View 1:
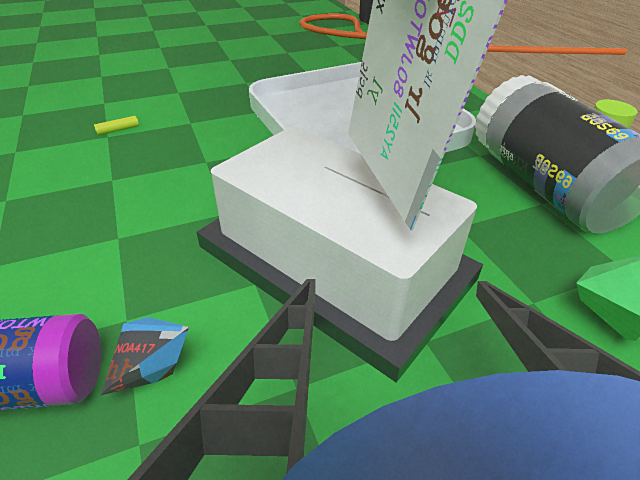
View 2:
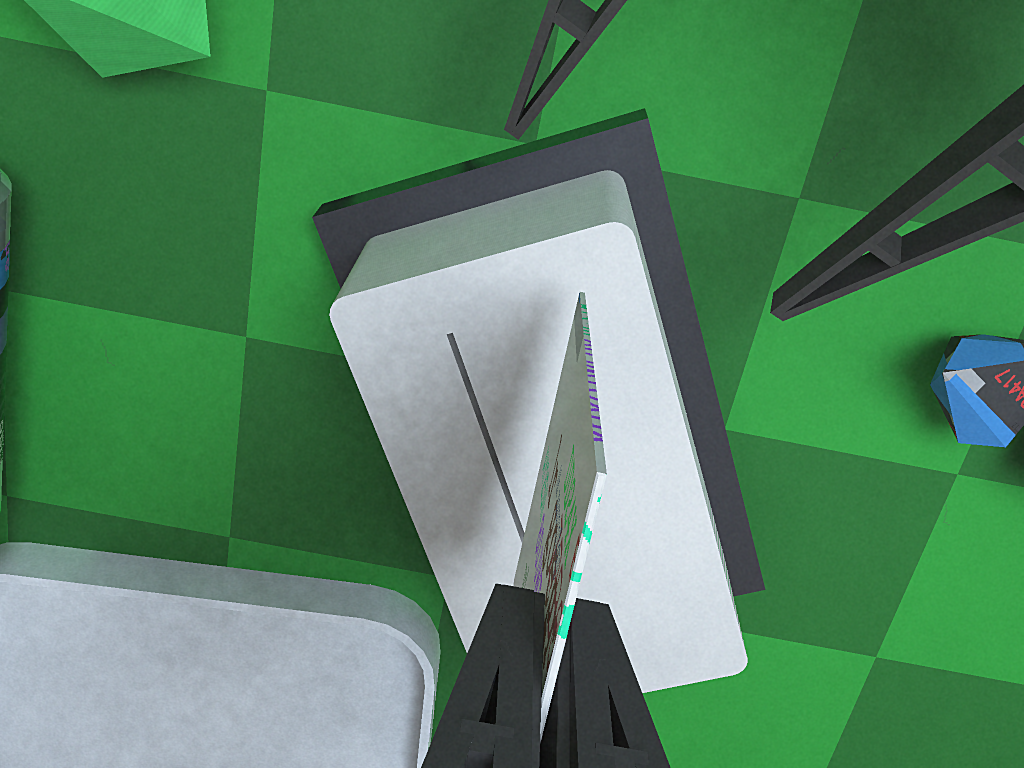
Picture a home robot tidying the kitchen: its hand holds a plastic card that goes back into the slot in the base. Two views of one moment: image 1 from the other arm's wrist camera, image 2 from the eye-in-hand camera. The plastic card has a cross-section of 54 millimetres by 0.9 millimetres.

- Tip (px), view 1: [377, 178]
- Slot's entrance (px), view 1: [373, 189]
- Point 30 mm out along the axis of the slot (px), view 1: [380, 125]
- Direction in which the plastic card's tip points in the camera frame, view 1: [-0.11, 0.63, 0.77]
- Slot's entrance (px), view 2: [494, 456]
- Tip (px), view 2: [548, 441]
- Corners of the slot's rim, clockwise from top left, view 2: [448, 339], [454, 337], [535, 562], [529, 563]
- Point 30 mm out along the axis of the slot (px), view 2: [482, 545]
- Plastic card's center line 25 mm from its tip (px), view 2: [546, 495]
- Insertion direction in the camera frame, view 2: [0.05, -0.44, 0.90]
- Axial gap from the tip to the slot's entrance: 17.3 mm
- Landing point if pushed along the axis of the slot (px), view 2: [549, 396]
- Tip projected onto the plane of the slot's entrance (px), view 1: [373, 214]
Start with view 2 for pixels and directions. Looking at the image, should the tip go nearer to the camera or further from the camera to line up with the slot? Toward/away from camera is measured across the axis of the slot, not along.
Further
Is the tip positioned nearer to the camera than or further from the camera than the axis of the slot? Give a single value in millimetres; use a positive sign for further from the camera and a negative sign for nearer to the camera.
-14.1
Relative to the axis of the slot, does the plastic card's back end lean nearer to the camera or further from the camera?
Nearer
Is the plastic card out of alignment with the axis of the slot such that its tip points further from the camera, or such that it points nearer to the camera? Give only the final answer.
Further
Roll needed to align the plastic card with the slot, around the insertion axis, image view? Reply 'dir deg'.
ccw 28
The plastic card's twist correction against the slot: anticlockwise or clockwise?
The twist correction is anticlockwise.
